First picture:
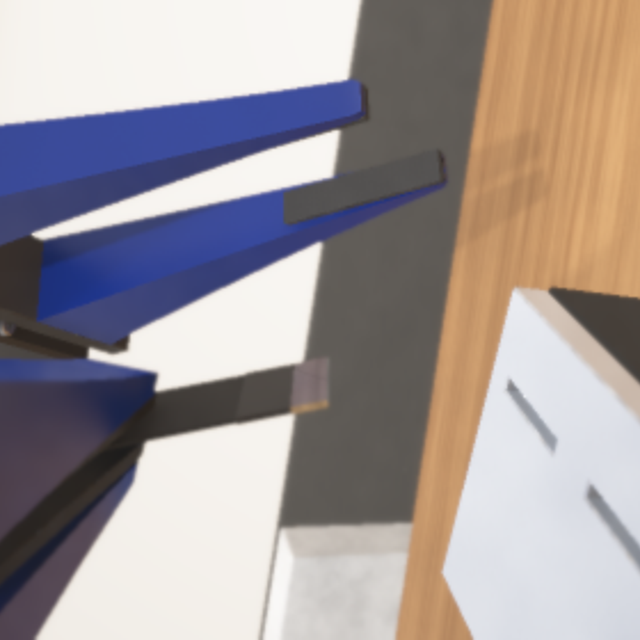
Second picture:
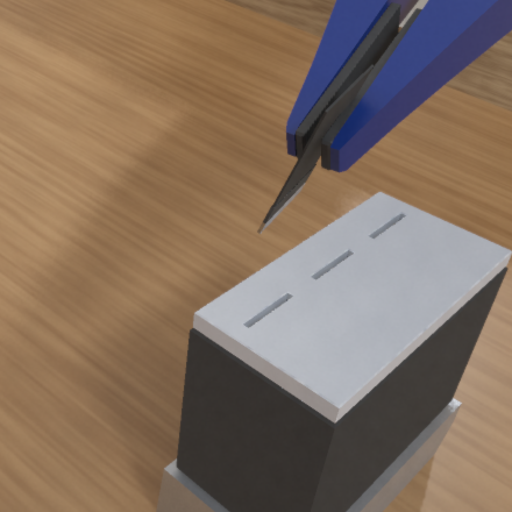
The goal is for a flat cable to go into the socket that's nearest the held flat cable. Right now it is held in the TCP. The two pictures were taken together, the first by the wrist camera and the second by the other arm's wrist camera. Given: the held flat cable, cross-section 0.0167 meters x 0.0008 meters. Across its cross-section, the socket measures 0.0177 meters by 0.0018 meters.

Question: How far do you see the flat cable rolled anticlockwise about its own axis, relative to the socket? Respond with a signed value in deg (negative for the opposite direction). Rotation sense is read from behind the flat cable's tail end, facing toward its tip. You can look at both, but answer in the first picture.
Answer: 8
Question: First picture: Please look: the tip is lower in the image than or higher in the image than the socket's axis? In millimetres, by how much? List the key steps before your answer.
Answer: Tip at (327, 380), socket at (528, 413)
Gap along the axis ≈ 27.2 mm
Pushed straight in, it lands at (534, 398)
Its miss has a component of 15.8 px toward the top of the picture
Scale that way ≈ 8.39 px/mm
Offset = 15.8 / 8.39 = 1.9 mm
Answer: Higher, 1.9 mm
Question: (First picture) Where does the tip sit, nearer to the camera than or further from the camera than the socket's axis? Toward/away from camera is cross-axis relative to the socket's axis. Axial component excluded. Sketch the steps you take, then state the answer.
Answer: The first picture: tip at (327, 380), socket at (528, 413)
The second picture: tip at (279, 211), socket at (269, 309)
Let g be the gap along the axis, d the offset away from the first picture's camera, and s the offset downward in the first picture
s ≈ -1.9 mm
In the first picture it looks 24.2 mm out along the axis: 0.91 g + 0.42 d = 24.2
In the second picture it looks 22.0 mm out along the axis: 0.77 g - 0.63 d - 0.09 s = 22.0
Solving: g = 27.2 mm, d = -1.4 mm
Answer: Nearer
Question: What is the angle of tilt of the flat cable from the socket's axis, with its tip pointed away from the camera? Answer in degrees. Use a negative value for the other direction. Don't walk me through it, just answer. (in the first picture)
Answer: -18
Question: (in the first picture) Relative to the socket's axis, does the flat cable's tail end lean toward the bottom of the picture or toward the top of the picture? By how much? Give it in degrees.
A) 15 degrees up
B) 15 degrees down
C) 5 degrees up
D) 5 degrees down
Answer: B
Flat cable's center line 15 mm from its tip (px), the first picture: (197, 406)
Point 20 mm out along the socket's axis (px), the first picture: (380, 401)
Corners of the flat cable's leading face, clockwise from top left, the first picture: (327, 356), (328, 363), (328, 407), (327, 400)
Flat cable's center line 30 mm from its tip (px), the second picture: (330, 122)
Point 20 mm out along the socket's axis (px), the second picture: (281, 242)
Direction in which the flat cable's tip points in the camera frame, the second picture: [-0.15, 0.49, 0.86]
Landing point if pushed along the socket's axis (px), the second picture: (262, 303)
